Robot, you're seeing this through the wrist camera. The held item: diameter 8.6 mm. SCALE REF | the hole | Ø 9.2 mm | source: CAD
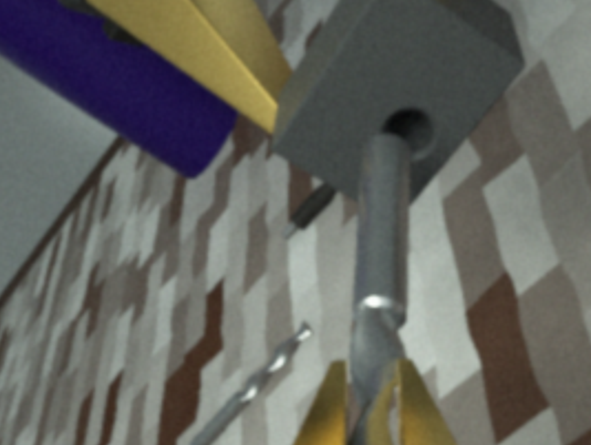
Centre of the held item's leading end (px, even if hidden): (386, 150)
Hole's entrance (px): (409, 134)
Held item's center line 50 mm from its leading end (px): (377, 371)
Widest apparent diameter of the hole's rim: 48 px
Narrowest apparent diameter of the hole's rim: 44 px
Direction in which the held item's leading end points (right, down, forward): [0.06, -0.81, 0.59]
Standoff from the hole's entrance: 12 mm
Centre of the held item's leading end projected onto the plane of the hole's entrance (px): (385, 121)

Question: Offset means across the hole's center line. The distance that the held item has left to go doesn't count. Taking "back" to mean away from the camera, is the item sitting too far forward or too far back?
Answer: too far forward

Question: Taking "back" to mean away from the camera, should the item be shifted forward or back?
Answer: back

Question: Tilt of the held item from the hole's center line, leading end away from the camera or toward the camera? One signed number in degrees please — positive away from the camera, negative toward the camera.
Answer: -10.8

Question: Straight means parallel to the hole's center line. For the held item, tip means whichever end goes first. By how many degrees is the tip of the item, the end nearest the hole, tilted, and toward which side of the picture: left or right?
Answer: 2.7° to the right

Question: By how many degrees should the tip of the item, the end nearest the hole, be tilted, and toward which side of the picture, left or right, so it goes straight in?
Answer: 2.7° to the left
